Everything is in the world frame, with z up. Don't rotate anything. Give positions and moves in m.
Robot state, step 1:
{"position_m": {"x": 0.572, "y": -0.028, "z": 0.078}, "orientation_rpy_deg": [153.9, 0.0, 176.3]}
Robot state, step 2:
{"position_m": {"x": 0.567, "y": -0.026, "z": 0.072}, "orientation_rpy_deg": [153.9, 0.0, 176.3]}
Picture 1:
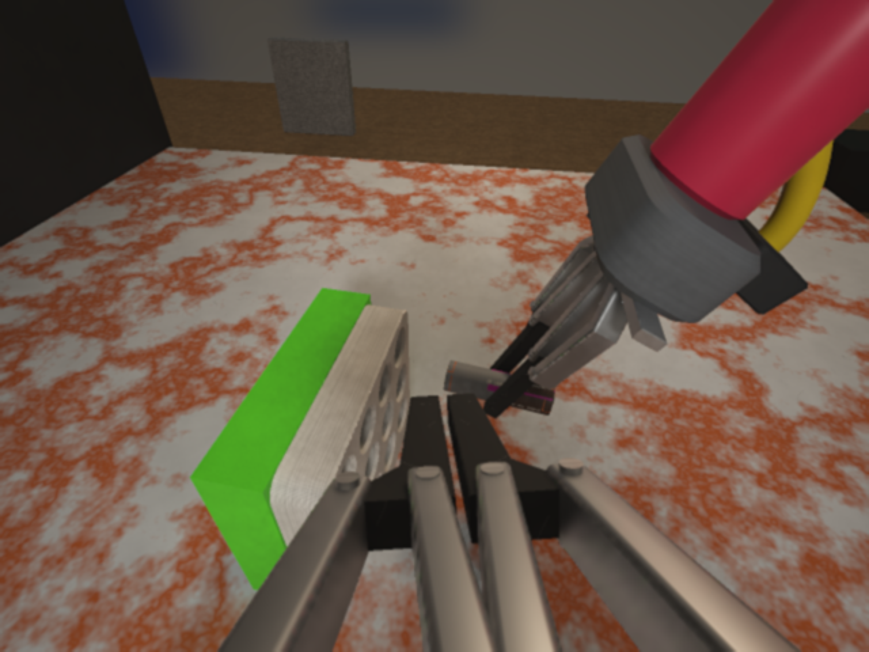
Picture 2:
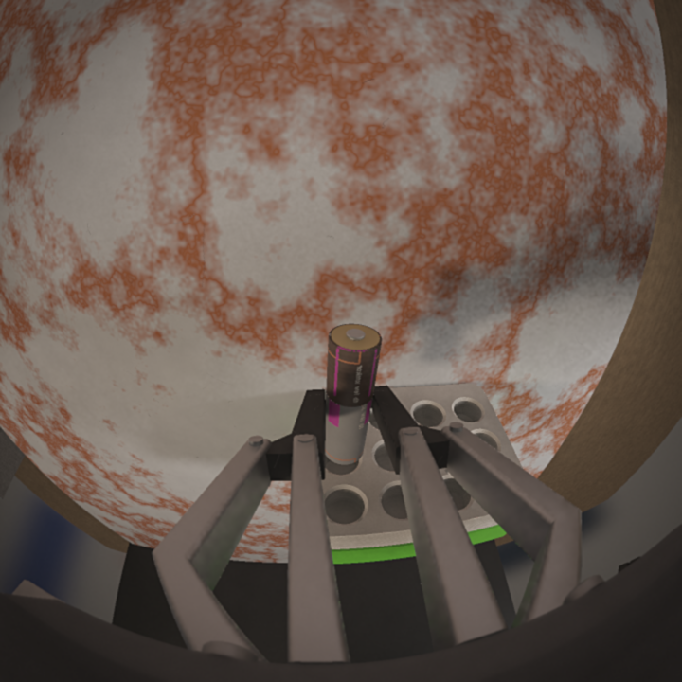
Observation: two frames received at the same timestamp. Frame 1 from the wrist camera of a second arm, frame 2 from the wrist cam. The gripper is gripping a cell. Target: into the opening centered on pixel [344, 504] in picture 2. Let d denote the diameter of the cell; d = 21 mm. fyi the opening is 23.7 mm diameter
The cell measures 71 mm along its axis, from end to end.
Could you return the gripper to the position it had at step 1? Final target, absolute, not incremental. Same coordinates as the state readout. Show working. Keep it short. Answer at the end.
Now at {"x": 0.567, "y": -0.026, "z": 0.072}
Move by {"x": 0.005, "y": -0.002, "z": 0.006}
x: 0.567 + 0.005 = 0.572
y: -0.026 - 0.002 = -0.028
z: 0.072 + 0.006 = 0.078
Answer: {"x": 0.572, "y": -0.028, "z": 0.078}
